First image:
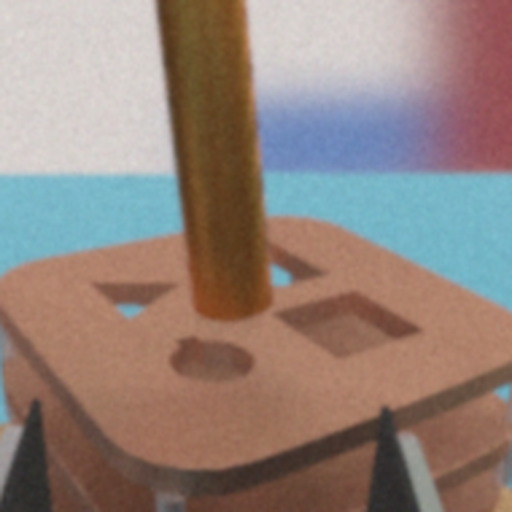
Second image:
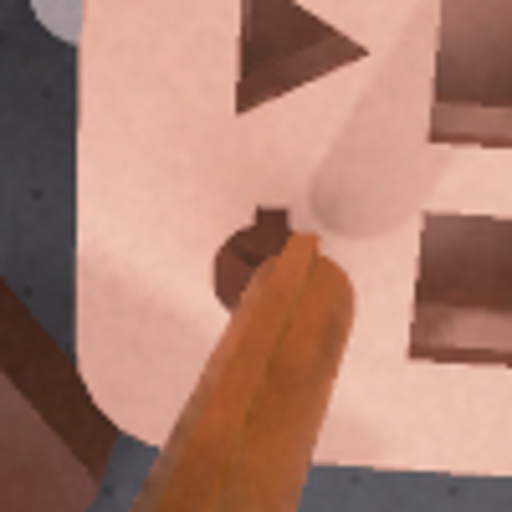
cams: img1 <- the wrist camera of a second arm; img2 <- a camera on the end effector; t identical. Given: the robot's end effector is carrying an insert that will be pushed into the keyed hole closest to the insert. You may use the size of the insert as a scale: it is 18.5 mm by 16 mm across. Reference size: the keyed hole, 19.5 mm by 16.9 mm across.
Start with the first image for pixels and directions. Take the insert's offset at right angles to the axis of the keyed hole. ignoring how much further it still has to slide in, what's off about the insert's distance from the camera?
it's too far
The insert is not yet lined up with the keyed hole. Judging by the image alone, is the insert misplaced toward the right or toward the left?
Toward the right
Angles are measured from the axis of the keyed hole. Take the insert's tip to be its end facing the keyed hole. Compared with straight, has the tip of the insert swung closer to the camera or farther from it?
farther
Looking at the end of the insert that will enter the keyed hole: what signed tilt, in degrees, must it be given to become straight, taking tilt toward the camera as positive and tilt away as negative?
2°
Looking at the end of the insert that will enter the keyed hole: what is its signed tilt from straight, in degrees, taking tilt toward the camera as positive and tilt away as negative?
-2°
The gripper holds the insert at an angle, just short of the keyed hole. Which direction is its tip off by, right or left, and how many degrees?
Right, 7 degrees
